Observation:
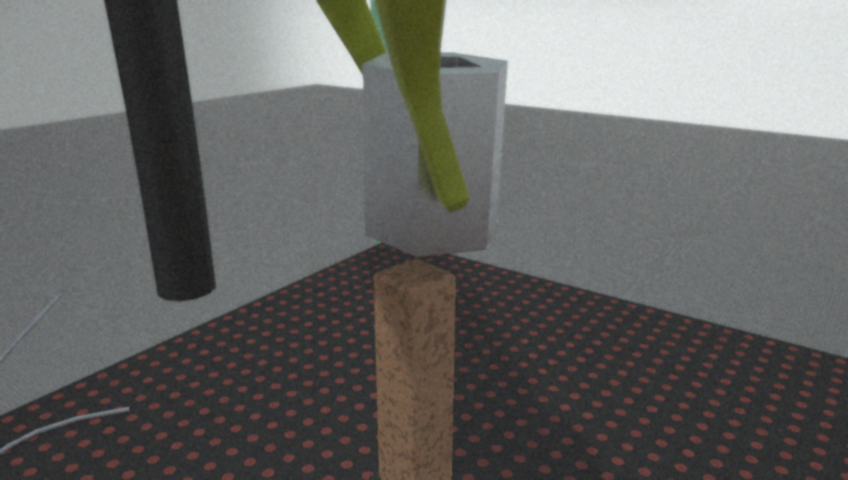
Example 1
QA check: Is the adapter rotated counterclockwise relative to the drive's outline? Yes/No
No
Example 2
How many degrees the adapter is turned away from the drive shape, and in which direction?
25° clockwise
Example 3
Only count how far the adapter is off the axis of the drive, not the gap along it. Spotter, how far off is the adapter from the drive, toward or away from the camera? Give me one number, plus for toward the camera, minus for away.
-3.9 mm
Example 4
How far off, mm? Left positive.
-3.8 mm
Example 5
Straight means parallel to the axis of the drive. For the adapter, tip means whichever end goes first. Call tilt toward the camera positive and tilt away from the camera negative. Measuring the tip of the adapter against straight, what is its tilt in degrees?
-3°
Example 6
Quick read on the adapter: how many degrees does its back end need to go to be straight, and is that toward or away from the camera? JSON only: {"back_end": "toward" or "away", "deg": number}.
{"back_end": "away", "deg": 3}
